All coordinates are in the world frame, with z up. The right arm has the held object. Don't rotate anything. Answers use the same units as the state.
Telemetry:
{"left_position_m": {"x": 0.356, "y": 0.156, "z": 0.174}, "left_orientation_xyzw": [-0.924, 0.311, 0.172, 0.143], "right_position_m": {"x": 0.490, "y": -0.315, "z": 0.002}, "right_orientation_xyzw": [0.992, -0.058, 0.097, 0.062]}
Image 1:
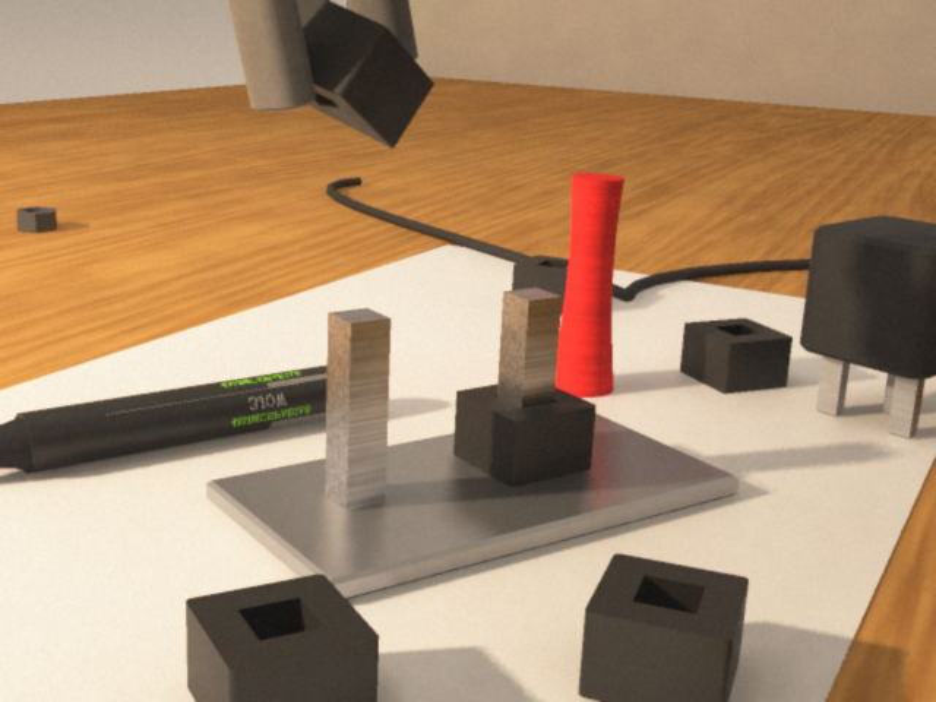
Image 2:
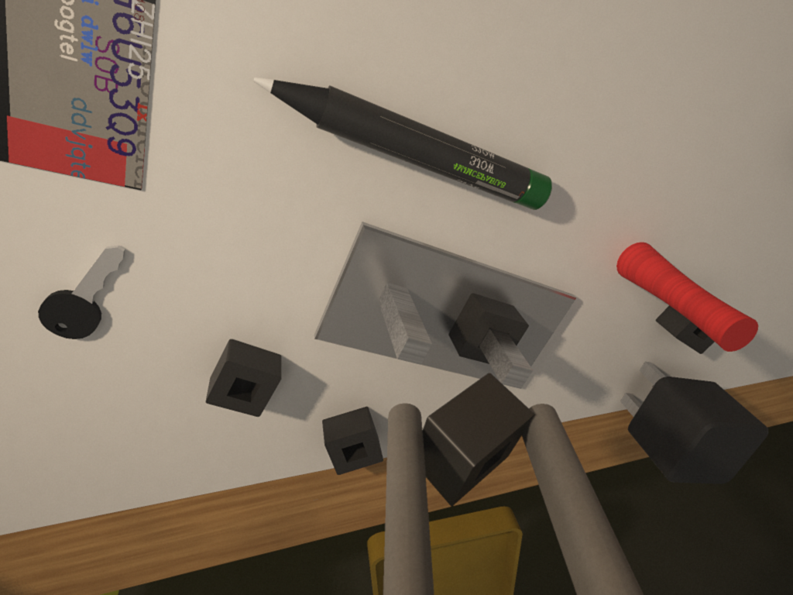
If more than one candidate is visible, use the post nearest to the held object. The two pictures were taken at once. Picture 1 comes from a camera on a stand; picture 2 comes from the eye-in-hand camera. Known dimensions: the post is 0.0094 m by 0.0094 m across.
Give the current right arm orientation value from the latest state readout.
[0.992, -0.058, 0.097, 0.062]
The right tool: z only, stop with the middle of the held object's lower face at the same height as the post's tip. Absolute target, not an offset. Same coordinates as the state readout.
{"x": 0.490, "y": -0.315, "z": -0.040}
